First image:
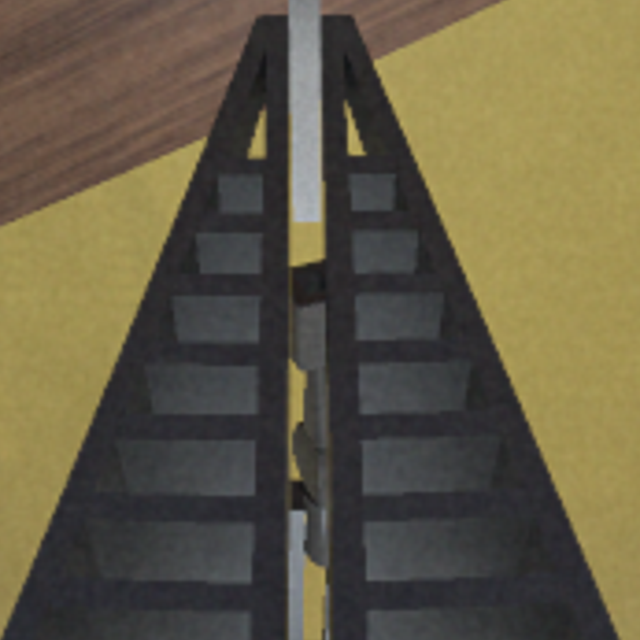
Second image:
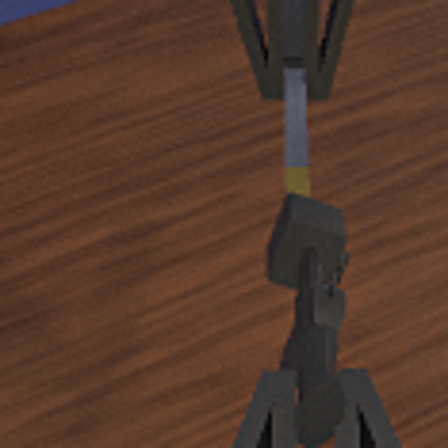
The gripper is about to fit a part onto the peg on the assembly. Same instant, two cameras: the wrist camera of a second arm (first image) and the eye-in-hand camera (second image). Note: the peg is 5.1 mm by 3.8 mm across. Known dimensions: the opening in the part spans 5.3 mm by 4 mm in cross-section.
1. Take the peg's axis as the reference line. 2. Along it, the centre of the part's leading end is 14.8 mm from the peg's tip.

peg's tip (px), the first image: (306, 210)
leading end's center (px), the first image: (313, 281)
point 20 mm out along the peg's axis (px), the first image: (307, 308)
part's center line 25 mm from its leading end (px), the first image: (316, 407)
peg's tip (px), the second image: (297, 181)
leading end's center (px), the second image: (304, 229)
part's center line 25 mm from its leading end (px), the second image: (309, 294)
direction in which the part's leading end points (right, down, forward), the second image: [0.00, -0.40, 0.92]
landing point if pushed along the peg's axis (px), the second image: (302, 183)
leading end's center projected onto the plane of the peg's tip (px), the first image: (312, 207)
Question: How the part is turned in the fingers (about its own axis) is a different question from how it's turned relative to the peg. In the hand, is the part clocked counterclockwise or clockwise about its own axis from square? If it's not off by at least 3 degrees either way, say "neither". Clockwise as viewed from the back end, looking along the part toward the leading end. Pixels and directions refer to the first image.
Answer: clockwise
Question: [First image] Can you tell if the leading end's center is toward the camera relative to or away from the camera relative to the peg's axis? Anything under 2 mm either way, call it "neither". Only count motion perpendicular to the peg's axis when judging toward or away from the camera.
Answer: neither
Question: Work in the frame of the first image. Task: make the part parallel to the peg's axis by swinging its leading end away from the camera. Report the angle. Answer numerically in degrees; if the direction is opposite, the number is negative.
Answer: -9
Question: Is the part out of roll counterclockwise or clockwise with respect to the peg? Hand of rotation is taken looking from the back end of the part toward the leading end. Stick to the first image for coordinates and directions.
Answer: clockwise
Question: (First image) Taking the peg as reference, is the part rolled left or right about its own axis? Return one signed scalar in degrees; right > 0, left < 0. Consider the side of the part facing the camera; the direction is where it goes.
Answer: +22
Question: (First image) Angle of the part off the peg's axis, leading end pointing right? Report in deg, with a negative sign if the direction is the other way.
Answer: -1
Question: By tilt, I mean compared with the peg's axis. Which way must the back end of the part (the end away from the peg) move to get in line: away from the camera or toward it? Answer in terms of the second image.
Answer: Away from the camera
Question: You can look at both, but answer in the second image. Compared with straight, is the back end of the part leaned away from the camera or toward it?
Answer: Toward the camera
